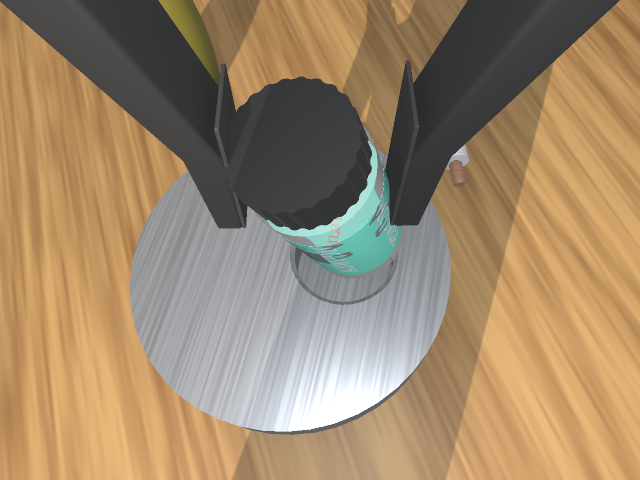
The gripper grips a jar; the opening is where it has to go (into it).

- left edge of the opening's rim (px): (294, 254)
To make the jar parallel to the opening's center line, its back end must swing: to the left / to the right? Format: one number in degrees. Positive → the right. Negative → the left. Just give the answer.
12
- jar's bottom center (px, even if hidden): (356, 232)
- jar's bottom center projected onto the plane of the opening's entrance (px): (356, 259)
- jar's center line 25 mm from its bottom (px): (338, 208)
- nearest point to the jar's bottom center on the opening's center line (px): (341, 224)
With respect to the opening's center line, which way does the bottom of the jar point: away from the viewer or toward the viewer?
away
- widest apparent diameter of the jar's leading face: 85 px
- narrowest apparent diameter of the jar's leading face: 79 px
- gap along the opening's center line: 2.33 cm
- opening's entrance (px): (343, 252)
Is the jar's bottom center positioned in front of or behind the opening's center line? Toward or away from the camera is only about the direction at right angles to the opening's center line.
in front
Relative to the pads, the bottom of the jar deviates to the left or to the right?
right
